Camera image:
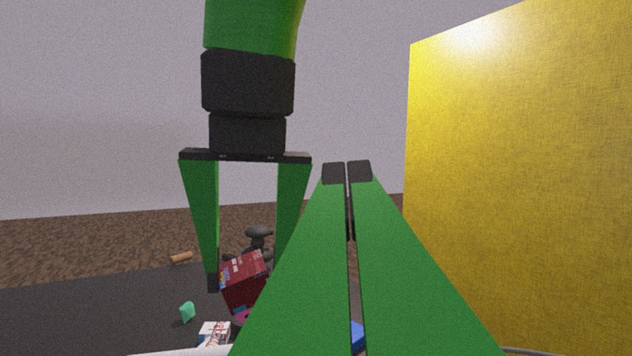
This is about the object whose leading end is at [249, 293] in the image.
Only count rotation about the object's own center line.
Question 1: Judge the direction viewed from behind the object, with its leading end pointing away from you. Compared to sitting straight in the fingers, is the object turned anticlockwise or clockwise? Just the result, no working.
clockwise
